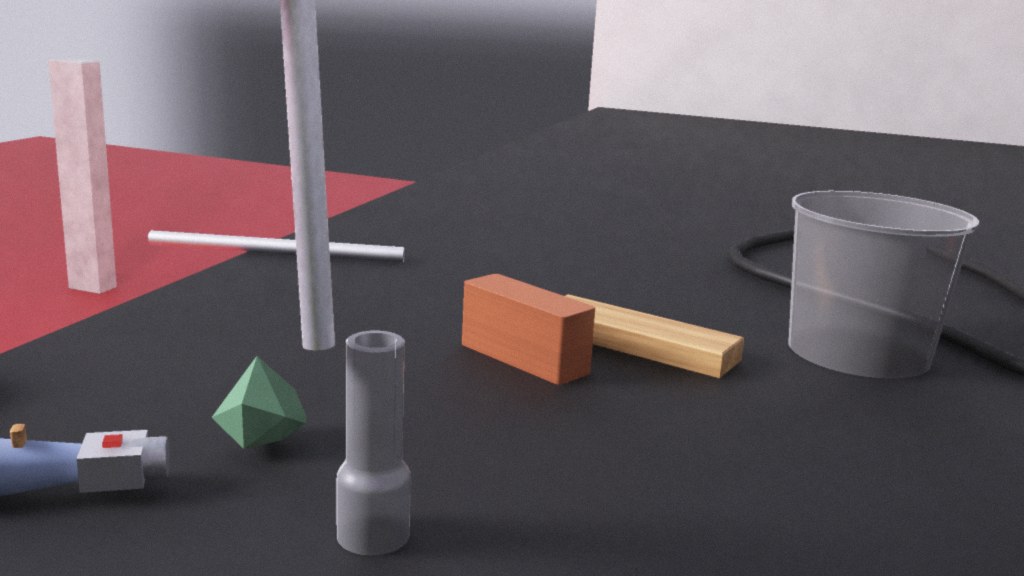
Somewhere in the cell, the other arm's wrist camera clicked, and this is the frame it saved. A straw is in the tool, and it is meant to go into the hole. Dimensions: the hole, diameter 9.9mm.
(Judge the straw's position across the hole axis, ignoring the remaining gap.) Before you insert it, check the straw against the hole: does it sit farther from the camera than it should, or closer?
Closer
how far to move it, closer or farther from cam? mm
farther, 4 mm
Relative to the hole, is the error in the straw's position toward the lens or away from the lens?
Toward the lens
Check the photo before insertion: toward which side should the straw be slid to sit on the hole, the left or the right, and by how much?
The right, 13 mm
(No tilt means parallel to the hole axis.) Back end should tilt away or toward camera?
toward
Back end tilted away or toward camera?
away
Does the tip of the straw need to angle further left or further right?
Further left
